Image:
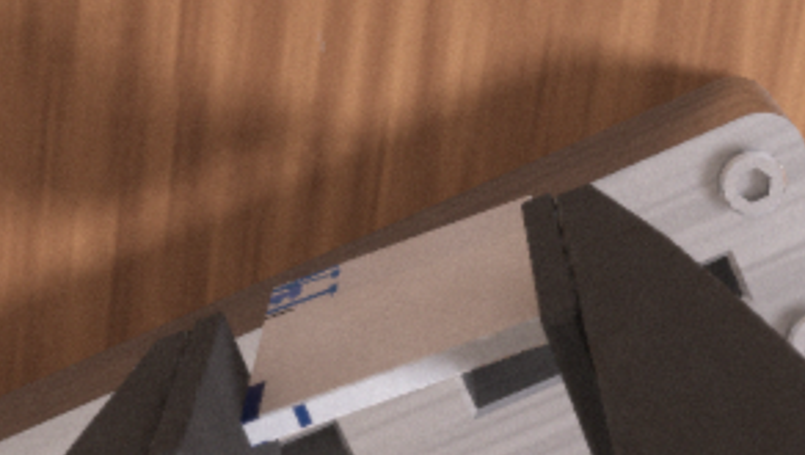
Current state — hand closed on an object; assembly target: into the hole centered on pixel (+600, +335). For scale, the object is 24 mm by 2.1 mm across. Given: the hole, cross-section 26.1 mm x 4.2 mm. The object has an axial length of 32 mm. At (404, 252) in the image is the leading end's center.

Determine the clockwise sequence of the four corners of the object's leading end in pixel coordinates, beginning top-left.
(273, 287), (530, 194), (538, 216), (282, 308)
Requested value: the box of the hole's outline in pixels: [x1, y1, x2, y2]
[458, 257, 745, 411]
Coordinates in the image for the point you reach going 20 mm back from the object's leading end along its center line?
(401, 326)
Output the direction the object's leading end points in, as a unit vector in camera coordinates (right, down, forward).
[0.02, -0.28, 0.96]
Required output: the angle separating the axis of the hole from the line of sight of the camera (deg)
20
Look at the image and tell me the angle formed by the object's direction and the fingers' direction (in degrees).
0
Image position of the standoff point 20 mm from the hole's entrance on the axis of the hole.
(622, 418)
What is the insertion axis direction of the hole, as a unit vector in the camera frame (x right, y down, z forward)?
[0.02, -0.28, 0.96]
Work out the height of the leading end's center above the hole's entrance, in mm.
2.0
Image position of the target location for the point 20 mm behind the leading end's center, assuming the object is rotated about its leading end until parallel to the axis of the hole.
(401, 326)
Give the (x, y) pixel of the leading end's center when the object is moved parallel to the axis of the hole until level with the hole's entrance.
(405, 245)
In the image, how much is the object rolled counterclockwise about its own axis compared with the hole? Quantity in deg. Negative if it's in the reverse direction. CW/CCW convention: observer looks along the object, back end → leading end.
-4
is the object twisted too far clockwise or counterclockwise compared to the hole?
clockwise
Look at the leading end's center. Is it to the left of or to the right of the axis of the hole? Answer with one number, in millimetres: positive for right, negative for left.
-16.3
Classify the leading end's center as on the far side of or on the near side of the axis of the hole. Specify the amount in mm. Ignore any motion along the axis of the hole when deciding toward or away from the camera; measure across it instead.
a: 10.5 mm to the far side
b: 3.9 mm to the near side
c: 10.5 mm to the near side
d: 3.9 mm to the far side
c
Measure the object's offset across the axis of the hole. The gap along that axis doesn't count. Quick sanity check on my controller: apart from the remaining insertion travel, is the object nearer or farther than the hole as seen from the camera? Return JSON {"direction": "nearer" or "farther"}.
{"direction": "nearer"}
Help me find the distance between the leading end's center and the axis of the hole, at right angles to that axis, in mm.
19.3
